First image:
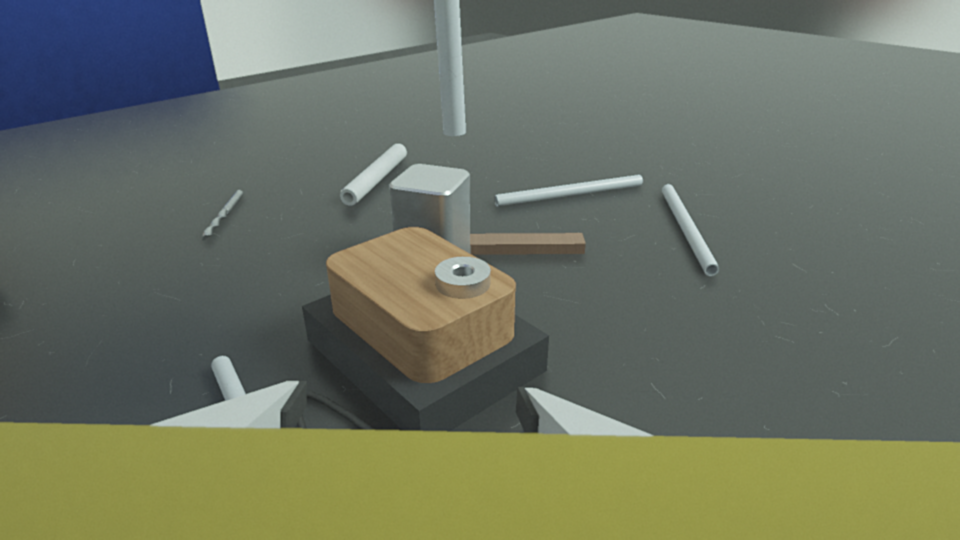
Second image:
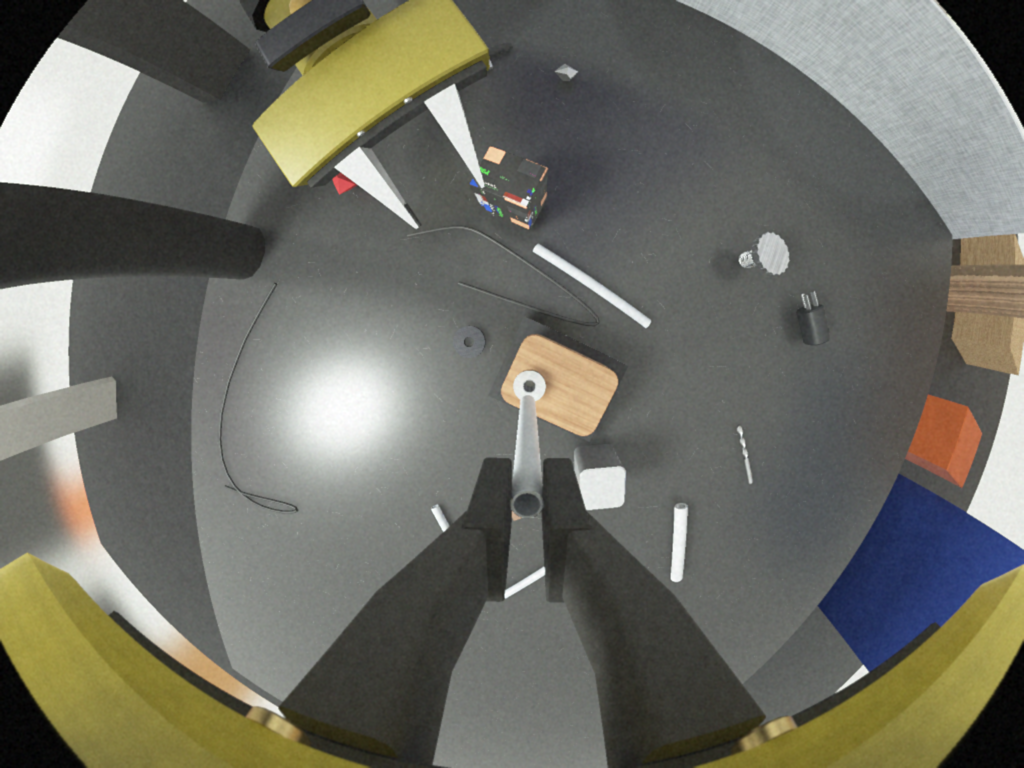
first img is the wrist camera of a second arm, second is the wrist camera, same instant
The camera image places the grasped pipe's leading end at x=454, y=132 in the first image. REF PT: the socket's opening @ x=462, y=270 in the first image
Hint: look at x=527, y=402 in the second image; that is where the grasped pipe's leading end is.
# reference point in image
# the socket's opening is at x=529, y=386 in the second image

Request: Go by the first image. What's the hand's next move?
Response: Tilt the grasped pipe's rear end 2.1 degrees to the right, pivoting on its tip. Move the grasped pipe 2.1 mm to the right and 2.0 mm further from the camera. Then guide it straight in.
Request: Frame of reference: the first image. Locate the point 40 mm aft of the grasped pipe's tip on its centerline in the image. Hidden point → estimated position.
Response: x=447, y=22
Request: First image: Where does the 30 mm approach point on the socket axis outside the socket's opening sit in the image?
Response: x=461, y=208
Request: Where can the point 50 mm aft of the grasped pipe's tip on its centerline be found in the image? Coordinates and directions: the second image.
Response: x=527, y=425
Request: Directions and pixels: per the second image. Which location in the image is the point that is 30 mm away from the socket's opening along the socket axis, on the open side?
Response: x=528, y=394
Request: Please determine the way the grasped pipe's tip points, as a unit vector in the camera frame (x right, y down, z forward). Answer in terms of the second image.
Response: [0.04, -0.17, 0.99]
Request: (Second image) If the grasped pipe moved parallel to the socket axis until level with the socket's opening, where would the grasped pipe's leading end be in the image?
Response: x=530, y=383
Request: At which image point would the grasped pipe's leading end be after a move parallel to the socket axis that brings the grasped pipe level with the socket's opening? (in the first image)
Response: x=457, y=272
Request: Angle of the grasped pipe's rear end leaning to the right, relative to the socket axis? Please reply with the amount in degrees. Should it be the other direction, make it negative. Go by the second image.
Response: +1.9
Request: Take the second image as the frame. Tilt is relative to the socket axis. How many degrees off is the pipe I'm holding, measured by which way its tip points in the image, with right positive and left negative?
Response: -1.9°
